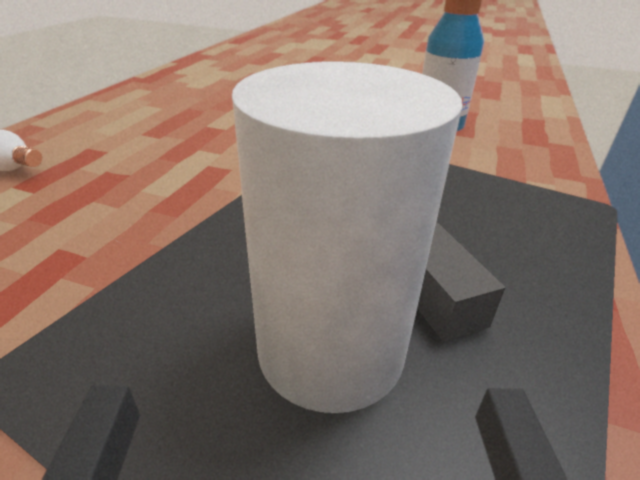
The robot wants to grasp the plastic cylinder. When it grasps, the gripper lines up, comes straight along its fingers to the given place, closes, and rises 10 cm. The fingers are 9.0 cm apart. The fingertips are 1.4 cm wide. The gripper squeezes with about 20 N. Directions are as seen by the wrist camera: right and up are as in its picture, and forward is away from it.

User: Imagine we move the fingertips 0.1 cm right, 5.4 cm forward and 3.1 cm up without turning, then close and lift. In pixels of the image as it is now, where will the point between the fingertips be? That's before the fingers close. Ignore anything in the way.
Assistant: [316, 268]

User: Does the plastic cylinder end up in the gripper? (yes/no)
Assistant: yes
